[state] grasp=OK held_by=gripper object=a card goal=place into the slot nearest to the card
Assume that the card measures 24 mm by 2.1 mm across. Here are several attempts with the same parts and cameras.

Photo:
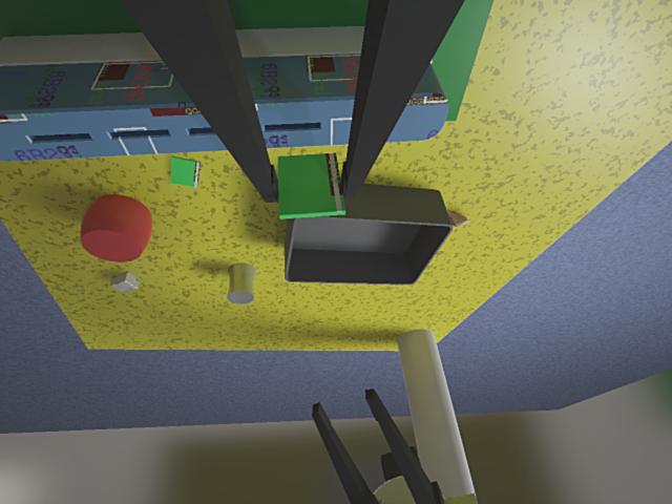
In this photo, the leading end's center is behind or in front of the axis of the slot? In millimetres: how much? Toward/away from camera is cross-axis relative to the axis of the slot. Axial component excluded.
1.4 mm in front

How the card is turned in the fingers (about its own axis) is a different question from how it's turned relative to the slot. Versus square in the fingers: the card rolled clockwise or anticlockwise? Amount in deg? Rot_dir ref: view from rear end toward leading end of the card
0 degrees

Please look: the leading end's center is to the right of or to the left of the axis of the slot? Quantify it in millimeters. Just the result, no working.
5.7 mm right

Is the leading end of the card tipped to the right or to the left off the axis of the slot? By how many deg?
1 degree left

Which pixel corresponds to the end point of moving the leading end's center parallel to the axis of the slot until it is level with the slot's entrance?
(304, 124)

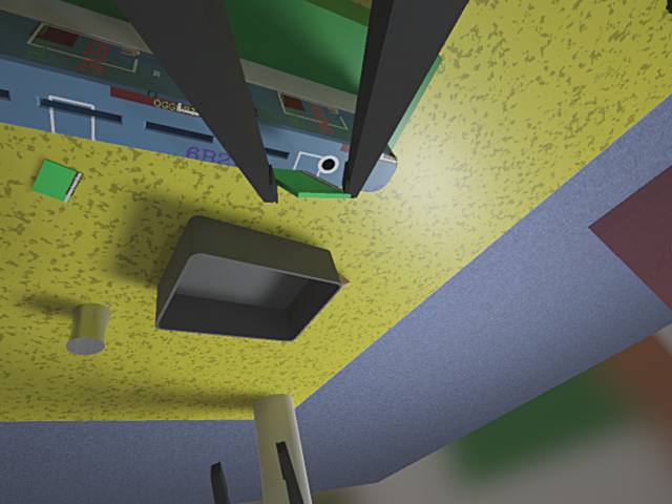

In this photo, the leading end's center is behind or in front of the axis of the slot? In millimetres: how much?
1.7 mm behind

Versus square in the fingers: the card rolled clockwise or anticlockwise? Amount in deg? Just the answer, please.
17 degrees clockwise

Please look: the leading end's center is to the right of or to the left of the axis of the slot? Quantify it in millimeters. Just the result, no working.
6.5 mm right

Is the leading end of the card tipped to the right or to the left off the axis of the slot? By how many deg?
24 degrees left

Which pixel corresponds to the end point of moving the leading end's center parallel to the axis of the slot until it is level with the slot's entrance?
(276, 150)

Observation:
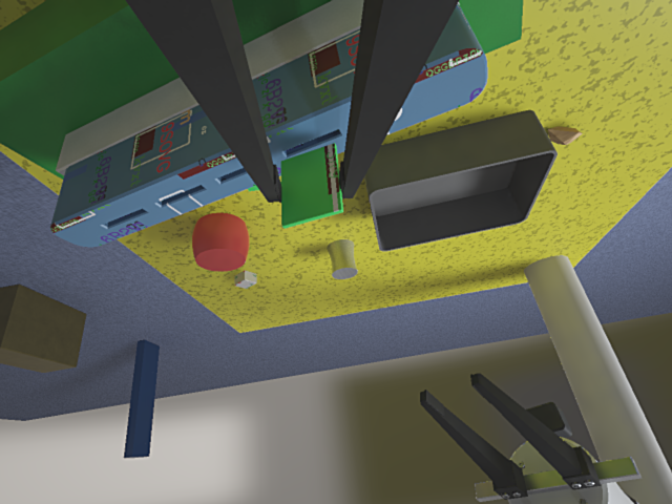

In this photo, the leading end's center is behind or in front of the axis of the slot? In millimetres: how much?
0.6 mm behind

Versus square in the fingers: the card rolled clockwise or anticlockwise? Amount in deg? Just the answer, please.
22 degrees anticlockwise

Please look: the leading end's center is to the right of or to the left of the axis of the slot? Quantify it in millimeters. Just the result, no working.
2.0 mm left

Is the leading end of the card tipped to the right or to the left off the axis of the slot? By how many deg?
3 degrees right

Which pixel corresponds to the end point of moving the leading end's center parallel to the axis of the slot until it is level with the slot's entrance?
(307, 145)

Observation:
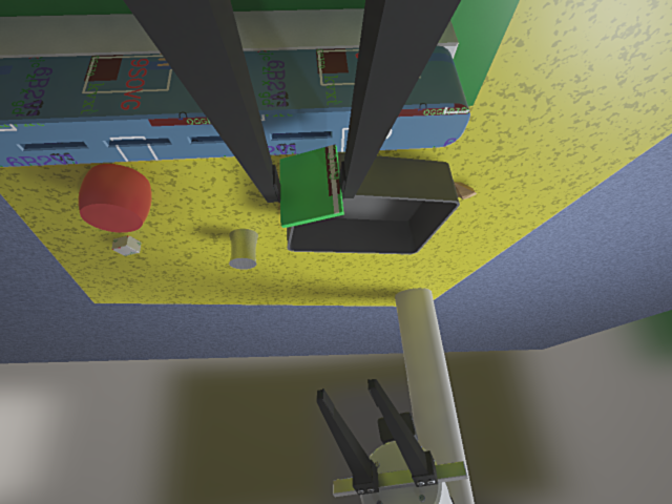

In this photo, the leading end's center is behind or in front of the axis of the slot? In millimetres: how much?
0.4 mm in front

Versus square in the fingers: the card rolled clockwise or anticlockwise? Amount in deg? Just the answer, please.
18 degrees anticlockwise

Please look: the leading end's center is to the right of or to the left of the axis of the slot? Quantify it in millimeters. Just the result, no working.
2.3 mm right

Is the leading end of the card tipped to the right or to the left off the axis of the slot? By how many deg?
0 degrees

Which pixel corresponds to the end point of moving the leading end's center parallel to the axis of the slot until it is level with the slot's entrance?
(306, 135)

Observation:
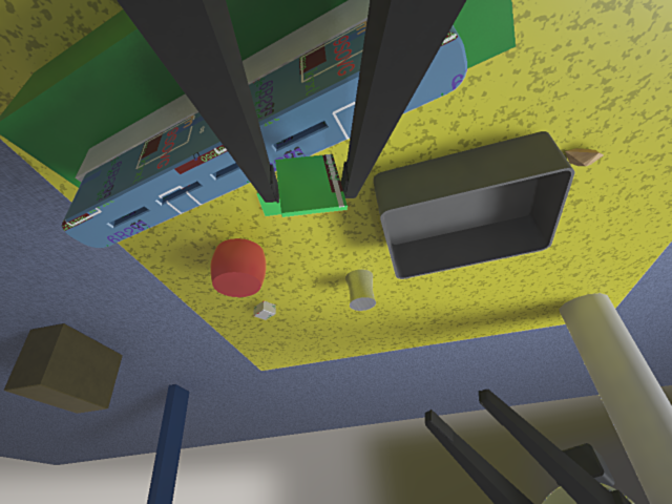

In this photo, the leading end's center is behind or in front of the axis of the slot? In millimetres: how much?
3.3 mm behind

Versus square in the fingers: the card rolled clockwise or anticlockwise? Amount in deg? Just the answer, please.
0 degrees

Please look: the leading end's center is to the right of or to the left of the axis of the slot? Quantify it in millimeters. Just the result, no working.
1.8 mm right

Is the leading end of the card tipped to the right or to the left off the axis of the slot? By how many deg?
5 degrees left

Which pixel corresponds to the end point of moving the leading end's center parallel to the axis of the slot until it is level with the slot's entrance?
(303, 142)

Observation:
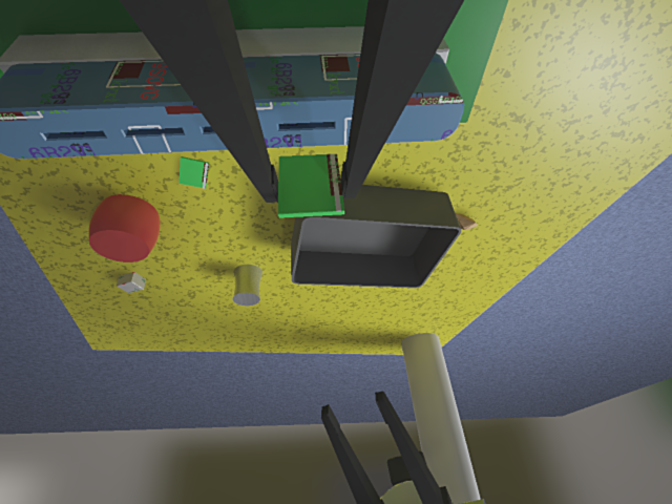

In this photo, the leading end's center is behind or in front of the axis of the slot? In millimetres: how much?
0.0 mm

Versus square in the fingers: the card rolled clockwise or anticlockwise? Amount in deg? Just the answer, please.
0 degrees

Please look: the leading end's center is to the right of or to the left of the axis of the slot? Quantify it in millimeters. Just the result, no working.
0.0 mm

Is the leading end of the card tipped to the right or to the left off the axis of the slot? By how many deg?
0 degrees

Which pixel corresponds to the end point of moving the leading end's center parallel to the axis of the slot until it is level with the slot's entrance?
(306, 126)

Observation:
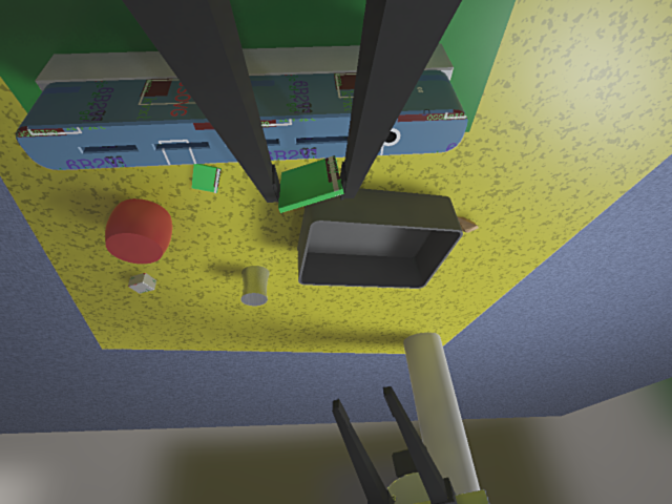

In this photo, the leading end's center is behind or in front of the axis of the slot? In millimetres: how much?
7.3 mm in front

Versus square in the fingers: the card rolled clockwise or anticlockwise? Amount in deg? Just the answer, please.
16 degrees anticlockwise

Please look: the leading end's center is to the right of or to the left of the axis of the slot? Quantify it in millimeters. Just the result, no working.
6.8 mm left

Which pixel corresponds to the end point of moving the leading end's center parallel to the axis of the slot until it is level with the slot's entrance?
(306, 128)

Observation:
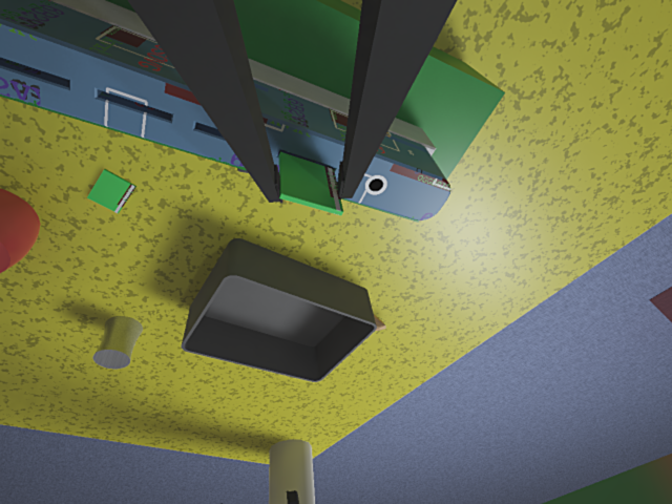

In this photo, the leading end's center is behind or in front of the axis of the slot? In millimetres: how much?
0.0 mm

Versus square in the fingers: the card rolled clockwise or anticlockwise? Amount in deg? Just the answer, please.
24 degrees clockwise

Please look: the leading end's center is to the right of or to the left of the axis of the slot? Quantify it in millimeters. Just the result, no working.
0.0 mm

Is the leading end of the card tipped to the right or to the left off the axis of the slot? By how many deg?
0 degrees

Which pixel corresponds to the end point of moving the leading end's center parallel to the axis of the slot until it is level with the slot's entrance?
(307, 162)
